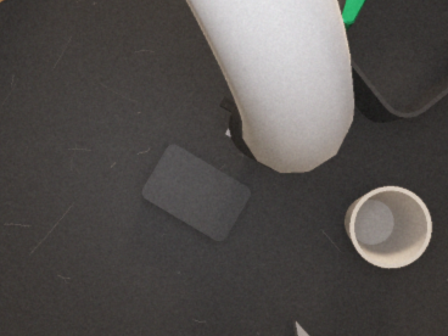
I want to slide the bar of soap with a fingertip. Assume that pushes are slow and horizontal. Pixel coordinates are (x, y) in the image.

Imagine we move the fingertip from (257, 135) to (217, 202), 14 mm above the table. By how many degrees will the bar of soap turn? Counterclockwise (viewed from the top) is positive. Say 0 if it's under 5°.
-27
